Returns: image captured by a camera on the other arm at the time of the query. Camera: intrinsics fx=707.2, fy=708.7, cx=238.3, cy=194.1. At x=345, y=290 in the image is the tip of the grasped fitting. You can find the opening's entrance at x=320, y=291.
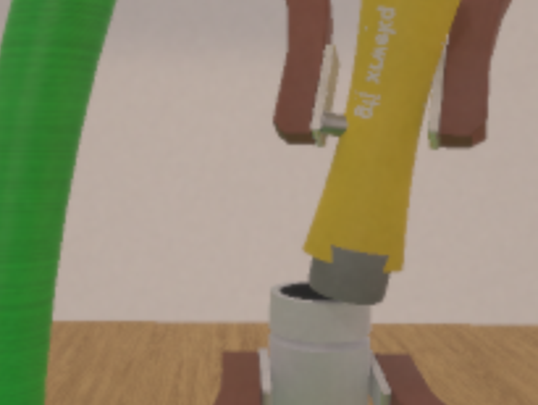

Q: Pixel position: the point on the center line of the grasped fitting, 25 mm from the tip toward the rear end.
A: x=374, y=157

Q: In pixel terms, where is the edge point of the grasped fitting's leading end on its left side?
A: x=309, y=282

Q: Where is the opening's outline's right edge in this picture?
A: x=362, y=293

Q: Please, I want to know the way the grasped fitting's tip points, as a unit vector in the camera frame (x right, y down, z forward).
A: [-0.18, 0.97, 0.19]

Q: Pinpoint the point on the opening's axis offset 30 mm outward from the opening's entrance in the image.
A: x=324, y=133

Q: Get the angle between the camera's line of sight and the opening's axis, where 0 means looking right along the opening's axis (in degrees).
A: 77

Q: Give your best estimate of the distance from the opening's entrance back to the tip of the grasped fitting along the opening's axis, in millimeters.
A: 1.5

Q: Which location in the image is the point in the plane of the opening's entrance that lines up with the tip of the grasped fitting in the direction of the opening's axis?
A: x=345, y=298
